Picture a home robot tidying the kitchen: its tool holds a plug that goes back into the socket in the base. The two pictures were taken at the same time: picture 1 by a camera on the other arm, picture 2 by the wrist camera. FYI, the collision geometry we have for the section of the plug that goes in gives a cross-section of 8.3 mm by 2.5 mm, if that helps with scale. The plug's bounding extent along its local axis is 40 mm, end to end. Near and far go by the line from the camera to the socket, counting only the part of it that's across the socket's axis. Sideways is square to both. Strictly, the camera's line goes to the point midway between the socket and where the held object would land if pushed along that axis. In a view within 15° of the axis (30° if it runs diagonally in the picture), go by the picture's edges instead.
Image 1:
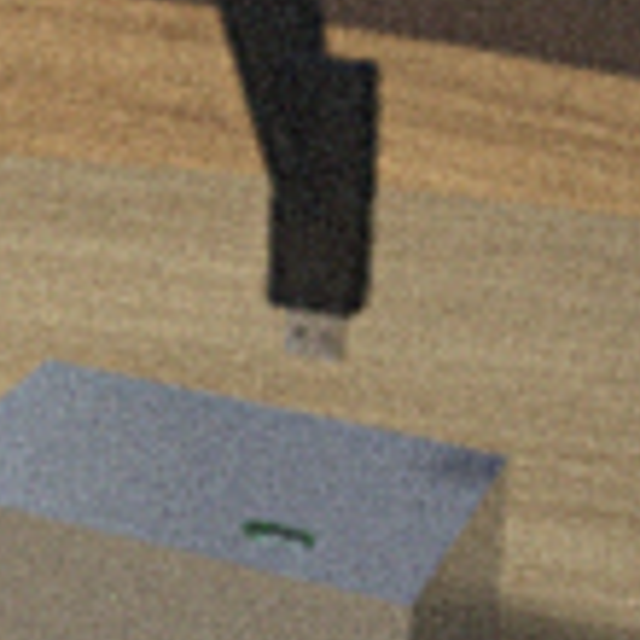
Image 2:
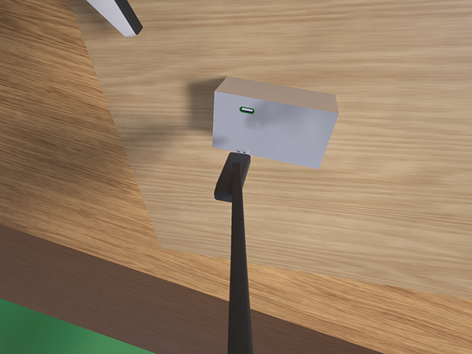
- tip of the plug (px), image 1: (315, 355)
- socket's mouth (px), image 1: (277, 534)
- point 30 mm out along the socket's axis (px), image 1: (278, 322)
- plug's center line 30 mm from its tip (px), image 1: (326, 135)
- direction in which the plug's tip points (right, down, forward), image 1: [-0.06, 0.87, 0.49]
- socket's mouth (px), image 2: (246, 110)
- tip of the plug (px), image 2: (242, 150)
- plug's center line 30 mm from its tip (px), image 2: (230, 184)
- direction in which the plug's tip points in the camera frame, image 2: [0.23, -0.66, 0.71]
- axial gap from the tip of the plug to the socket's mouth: 16.6 mm
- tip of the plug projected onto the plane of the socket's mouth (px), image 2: (247, 137)
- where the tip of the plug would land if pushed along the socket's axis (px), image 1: (313, 463)
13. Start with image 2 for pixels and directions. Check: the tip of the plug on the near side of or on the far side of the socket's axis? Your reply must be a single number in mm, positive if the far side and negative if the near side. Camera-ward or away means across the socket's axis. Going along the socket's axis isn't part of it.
17.2
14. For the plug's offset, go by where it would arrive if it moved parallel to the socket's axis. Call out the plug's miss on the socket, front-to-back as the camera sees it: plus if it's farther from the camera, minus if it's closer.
+17.2 mm
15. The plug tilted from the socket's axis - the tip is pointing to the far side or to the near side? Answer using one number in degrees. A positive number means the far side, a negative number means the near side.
-5
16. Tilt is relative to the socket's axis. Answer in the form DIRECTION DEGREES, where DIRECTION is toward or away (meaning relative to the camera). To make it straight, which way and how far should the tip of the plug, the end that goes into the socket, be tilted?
away 5
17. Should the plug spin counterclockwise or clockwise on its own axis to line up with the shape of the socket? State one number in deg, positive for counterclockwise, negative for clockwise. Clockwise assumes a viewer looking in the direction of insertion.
-5
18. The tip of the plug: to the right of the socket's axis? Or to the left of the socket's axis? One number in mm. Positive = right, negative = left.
7.6
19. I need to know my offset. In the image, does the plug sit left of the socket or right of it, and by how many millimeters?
Right of it, 7.6 mm
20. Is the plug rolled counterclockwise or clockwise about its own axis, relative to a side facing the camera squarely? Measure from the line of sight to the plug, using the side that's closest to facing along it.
counterclockwise
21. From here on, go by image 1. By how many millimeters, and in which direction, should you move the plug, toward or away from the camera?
18.2 mm toward the camera
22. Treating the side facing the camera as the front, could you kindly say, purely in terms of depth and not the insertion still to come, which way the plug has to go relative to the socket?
Toward the front
